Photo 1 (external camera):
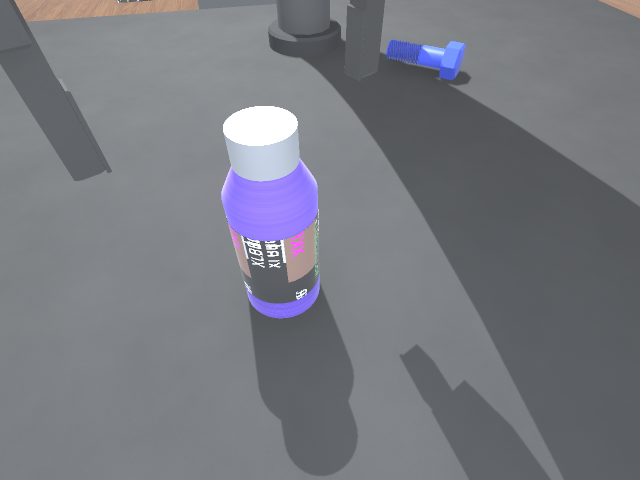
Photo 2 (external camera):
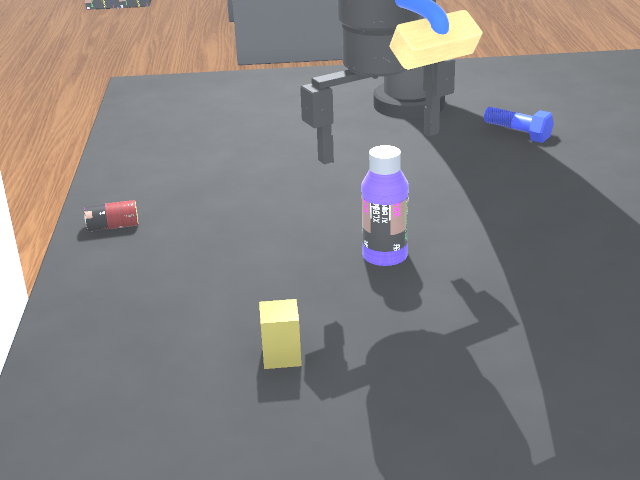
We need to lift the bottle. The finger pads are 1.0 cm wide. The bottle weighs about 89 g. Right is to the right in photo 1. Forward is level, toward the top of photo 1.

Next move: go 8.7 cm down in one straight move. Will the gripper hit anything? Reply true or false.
true
